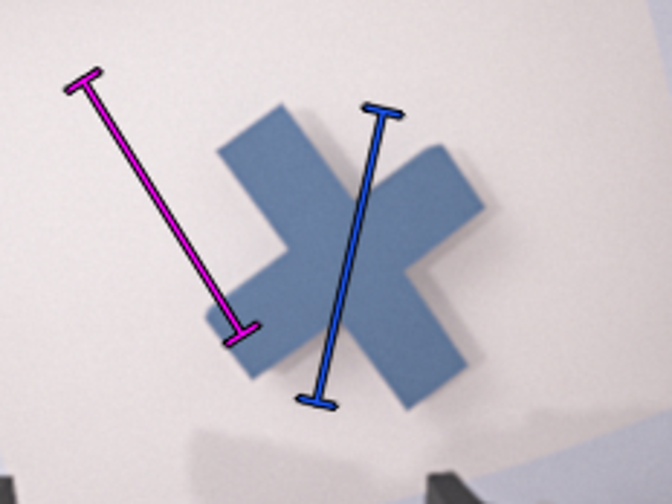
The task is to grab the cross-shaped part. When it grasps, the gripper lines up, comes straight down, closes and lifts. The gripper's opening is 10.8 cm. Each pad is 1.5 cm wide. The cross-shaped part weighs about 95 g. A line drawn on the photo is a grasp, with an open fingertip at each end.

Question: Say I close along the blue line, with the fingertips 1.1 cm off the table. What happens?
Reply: It's held firmly, and lifts cleanly.
